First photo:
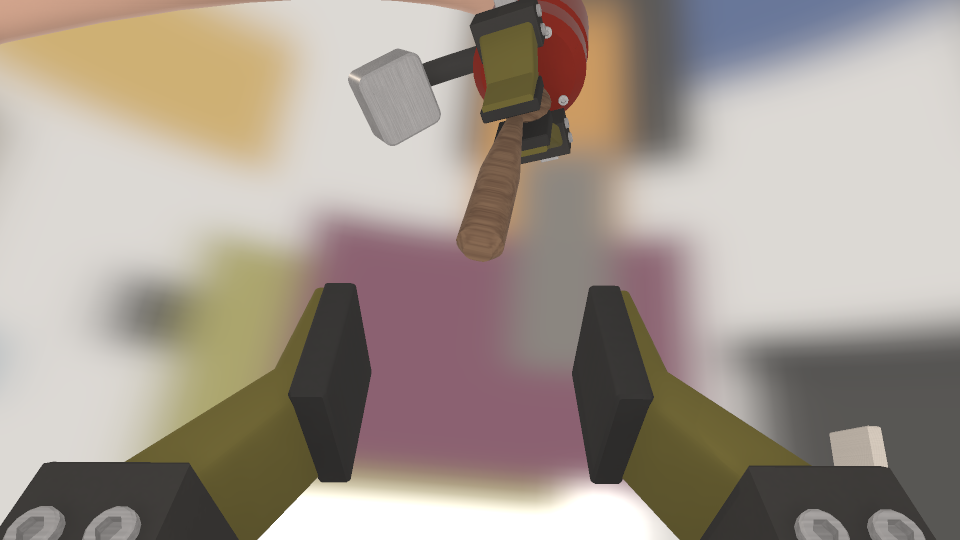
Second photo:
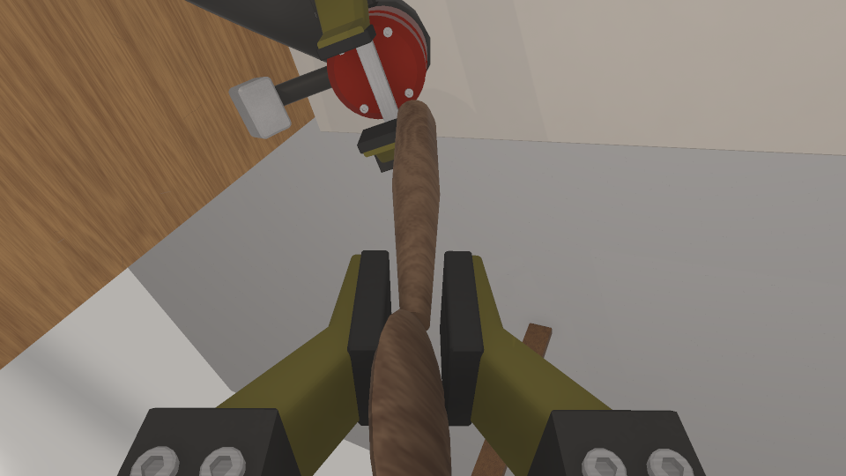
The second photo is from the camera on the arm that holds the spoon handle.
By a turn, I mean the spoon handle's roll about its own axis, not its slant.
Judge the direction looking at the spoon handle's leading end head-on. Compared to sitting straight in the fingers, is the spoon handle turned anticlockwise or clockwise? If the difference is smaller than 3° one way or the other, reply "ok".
Clockwise
